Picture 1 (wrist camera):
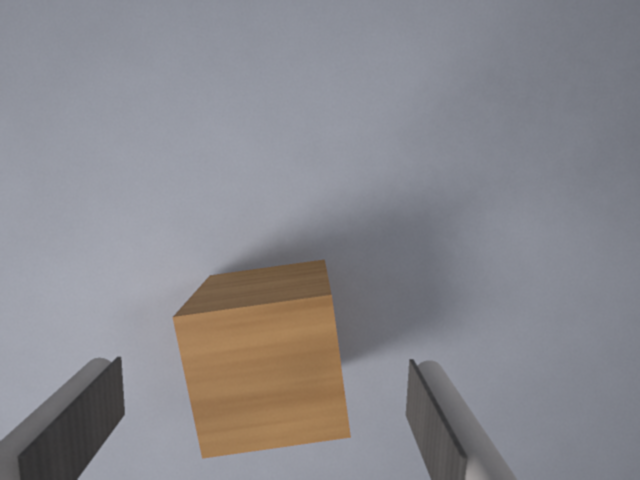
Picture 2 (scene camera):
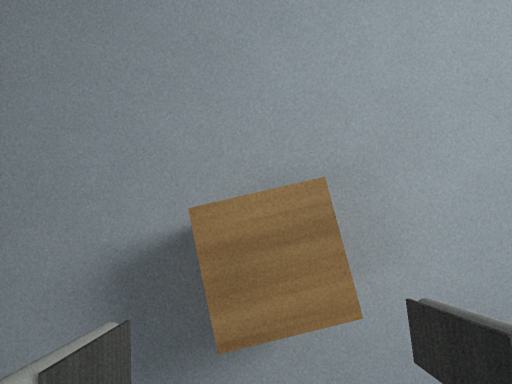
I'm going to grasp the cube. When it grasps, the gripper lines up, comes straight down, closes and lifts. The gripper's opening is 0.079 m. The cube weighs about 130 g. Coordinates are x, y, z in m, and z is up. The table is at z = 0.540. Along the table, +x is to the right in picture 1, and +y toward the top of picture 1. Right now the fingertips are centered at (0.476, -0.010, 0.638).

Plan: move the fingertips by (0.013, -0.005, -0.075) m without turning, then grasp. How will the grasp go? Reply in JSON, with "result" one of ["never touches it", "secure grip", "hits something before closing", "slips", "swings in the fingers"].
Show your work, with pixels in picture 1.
Open fingertips: (225, 309) and (395, 311)
Their height above the table: 0.023 m
Way in: a finger hits the cube at (204, 363).
Answer: {"result": "hits something before closing"}

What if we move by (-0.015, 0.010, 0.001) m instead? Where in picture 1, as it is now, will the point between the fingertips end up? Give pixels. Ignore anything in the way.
(209, 354)

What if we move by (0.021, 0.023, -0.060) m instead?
(329, 258)
